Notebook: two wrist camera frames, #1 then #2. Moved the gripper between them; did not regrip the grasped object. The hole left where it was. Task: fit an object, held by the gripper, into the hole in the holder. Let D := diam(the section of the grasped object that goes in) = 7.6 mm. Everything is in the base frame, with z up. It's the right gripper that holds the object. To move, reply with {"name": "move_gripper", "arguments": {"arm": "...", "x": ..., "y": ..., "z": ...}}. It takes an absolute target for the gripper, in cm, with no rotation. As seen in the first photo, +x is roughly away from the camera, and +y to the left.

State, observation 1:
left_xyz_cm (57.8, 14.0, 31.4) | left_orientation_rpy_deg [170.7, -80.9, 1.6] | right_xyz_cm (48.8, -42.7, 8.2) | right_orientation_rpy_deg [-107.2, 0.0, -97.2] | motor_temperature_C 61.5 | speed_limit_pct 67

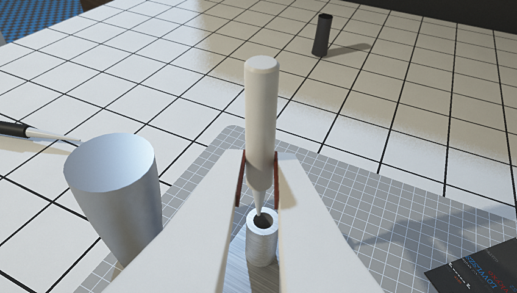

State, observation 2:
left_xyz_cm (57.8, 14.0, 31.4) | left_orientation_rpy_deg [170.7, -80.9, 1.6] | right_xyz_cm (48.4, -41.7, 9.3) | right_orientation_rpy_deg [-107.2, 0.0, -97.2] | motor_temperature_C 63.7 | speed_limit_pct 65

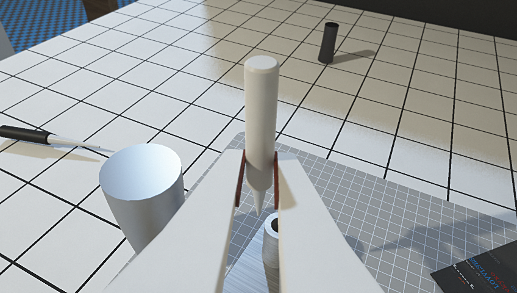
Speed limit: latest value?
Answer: 65%
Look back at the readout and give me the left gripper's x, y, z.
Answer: (57.8, 14.0, 31.4)
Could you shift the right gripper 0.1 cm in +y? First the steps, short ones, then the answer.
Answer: Now at (48.4, -41.7, 9.3)
Move by (0.0, 0.1, 0.0)
x: 48.4 + 0.0 = 48.4
y: -41.7 + 0.1 = -41.6
z: 9.3 + 0.0 = 9.3
Final answer: {"name": "move_gripper", "arguments": {"arm": "right", "x": 48.4, "y": -41.6, "z": 9.3}}
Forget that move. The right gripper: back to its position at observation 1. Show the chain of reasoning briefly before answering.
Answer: Now at (48.4, -41.7, 9.3)
Move by (0.4, -1.0, -1.1)
x: 48.4 + 0.4 = 48.8
y: -41.7 - 1.0 = -42.7
z: 9.3 - 1.1 = 8.2
Final answer: {"name": "move_gripper", "arguments": {"arm": "right", "x": 48.8, "y": -42.7, "z": 8.2}}
